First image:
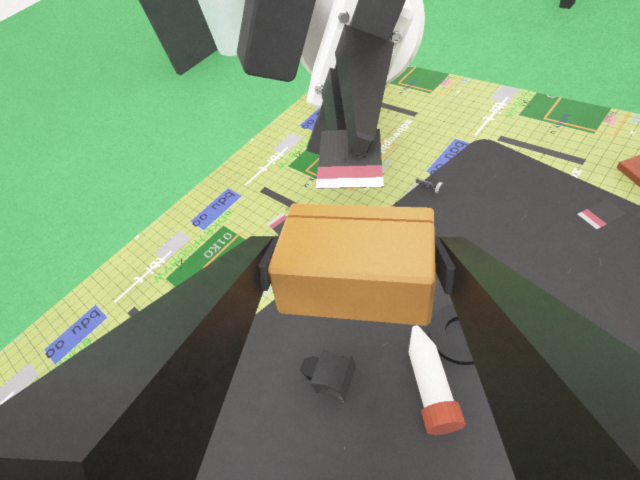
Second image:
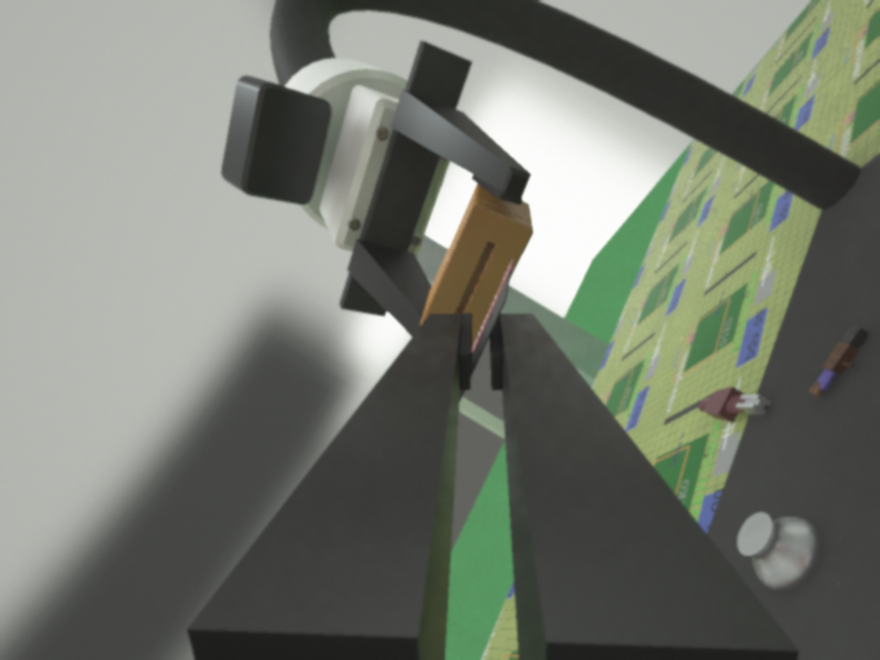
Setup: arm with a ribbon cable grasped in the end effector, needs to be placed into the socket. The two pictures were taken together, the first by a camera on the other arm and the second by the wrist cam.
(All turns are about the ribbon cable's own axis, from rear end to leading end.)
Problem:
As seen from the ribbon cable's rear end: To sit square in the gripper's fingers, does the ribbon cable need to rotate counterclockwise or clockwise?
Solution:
counterclockwise
